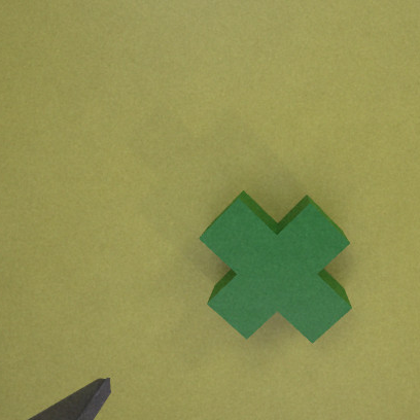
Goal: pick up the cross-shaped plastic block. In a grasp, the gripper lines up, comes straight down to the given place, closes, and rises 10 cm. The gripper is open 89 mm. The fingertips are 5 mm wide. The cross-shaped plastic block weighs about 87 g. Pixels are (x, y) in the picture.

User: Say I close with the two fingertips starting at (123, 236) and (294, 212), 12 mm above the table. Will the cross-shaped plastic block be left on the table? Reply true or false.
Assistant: true
